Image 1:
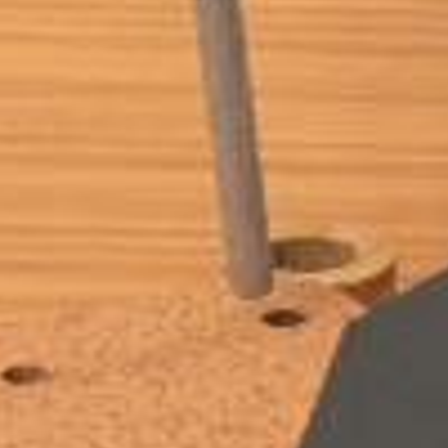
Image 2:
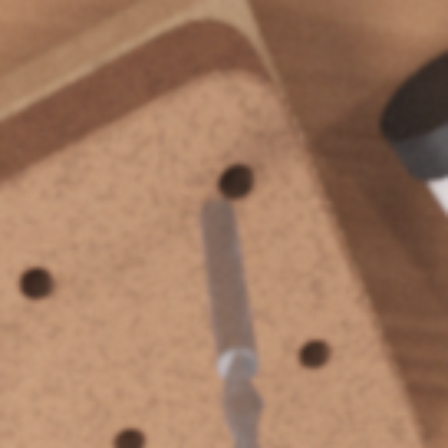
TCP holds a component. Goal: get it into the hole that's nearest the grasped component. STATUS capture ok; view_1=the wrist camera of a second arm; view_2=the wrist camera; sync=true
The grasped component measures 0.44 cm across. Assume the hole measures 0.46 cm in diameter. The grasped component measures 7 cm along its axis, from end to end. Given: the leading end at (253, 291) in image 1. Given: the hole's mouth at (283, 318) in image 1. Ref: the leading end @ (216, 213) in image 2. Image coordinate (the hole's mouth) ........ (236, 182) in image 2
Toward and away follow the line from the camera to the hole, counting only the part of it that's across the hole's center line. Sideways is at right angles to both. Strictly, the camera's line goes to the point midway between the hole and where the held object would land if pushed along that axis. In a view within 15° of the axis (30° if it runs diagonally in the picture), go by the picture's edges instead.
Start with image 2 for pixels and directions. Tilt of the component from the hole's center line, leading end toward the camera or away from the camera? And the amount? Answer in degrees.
Toward, 2°
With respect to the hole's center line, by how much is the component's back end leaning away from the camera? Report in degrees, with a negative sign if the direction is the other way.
2
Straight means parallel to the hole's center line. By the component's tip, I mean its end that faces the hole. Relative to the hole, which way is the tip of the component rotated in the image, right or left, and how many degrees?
Right, 7 degrees
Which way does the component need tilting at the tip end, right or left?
Left
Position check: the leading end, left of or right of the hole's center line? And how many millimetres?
Left, 3.5 mm
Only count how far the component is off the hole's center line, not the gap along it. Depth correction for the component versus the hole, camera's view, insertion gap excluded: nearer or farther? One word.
nearer
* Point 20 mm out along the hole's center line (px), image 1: (280, 118)
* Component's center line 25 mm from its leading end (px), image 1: (222, 45)
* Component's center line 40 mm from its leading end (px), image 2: (246, 420)
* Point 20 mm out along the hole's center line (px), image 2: (269, 258)
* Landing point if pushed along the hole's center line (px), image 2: (211, 199)
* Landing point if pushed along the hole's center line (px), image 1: (253, 327)
